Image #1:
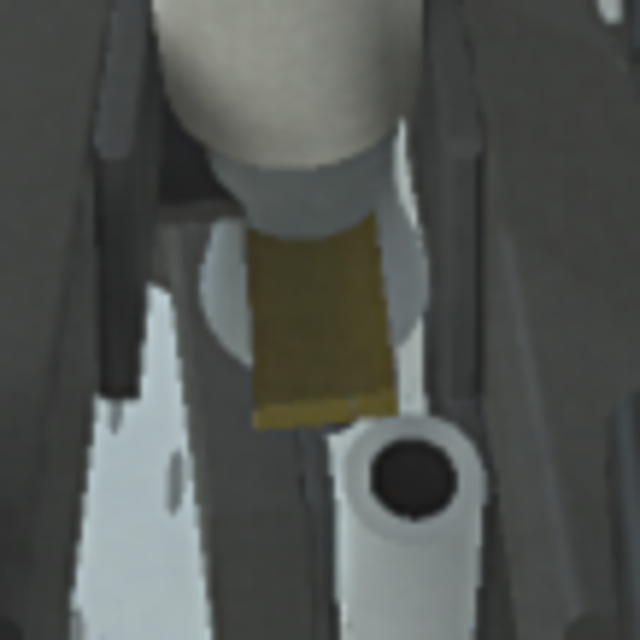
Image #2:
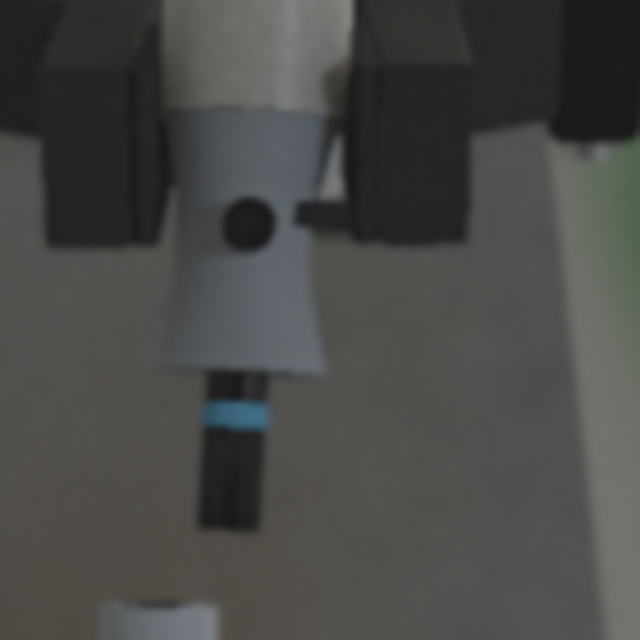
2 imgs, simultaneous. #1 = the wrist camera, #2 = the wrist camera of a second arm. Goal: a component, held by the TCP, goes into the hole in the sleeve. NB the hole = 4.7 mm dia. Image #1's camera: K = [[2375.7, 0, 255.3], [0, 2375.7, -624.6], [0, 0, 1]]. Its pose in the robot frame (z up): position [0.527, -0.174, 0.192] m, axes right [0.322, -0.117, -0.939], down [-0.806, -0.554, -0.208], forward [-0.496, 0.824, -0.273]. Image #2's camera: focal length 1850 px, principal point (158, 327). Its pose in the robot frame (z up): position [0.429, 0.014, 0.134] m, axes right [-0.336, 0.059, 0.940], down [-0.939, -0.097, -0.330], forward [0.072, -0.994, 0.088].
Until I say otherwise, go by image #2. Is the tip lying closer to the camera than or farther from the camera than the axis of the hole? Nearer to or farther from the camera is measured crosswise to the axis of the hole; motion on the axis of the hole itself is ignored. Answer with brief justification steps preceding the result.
Image #2: tip at (228, 530), hole at (158, 606)
Image #1: tip at (326, 401), hole at (413, 478)
Let g be the gap along the axis, d the offset away from image #2's camera, and s the offset to the right in image #2
s ≈ 4.5 mm
In image #2 it looks 4.7 mm out along the axis: 1.0 g + 0.05 d = 4.7
In image #1 it looks 3.3 mm out along the axis: 0.52 g - 0.85 d - 0.11 s = 3.3
Solving: g = 4.8 mm, d = -1.5 mm
Final answer: Closer

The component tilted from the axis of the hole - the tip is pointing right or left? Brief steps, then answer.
Tip at (228, 530)
30 mm back along its center line: (254, 61)
If it were straight, that would be at (226, 63)
The difference has a component of 27.7 px right
At about 15.53 px/mm, that's 27.7 / 15.53 = 1.8 mm
Its tail end leans asin(1.8 / 30) = 3° that way, so its tip points left
Final answer: Left
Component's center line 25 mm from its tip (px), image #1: (295, 73)
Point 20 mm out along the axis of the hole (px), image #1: (423, 239)
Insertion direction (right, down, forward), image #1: [0.01, 0.83, 0.56]
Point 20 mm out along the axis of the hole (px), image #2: (158, 294)
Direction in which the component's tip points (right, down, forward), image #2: [-0.06, 1.00, -0.07]
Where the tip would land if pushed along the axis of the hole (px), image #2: (228, 607)
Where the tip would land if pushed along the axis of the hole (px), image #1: (326, 454)
